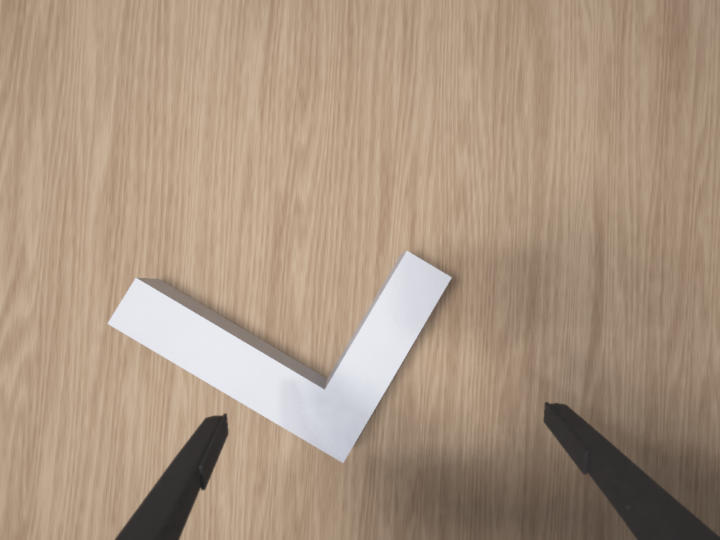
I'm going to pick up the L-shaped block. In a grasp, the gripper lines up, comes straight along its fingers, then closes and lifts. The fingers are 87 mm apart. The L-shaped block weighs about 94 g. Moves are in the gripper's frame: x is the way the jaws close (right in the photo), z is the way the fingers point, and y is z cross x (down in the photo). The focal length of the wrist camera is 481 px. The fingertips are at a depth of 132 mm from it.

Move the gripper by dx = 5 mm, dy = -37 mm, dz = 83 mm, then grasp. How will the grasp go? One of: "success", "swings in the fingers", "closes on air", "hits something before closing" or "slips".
closes on air

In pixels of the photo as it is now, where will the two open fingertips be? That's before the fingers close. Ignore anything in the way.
[278, 238] and [481, 233]
